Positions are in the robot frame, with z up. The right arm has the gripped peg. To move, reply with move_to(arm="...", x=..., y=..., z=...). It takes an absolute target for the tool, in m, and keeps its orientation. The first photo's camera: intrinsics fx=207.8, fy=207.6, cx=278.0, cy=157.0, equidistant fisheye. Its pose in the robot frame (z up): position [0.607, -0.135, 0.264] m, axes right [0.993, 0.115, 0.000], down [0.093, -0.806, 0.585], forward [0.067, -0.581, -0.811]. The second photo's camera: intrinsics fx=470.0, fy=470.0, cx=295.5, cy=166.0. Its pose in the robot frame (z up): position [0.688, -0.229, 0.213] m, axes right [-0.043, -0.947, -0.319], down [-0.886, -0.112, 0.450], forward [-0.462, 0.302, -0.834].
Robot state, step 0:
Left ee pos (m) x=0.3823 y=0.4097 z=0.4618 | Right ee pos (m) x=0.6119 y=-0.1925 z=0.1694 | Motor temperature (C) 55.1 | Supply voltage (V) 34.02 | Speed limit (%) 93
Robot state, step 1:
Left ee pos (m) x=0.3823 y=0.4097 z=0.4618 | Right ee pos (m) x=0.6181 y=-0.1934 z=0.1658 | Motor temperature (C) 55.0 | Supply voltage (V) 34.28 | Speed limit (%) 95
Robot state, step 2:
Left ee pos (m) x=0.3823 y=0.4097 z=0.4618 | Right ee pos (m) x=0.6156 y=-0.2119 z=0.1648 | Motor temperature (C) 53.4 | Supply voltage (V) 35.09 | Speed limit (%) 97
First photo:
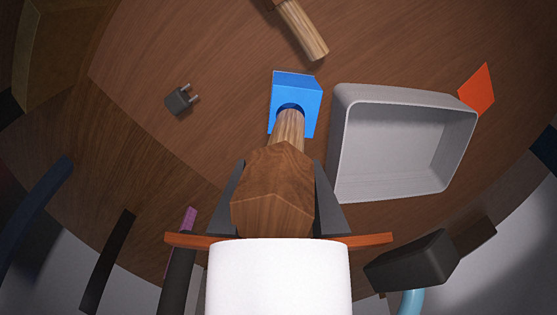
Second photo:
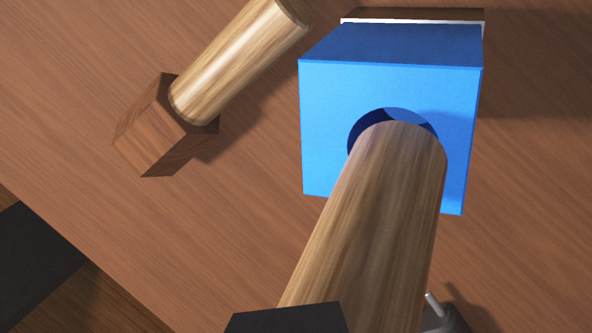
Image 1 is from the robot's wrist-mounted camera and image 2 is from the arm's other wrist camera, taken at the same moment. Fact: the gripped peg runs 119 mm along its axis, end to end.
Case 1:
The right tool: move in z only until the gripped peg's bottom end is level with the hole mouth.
move_to(arm="right", x=0.6156, y=-0.2119, z=0.1589)
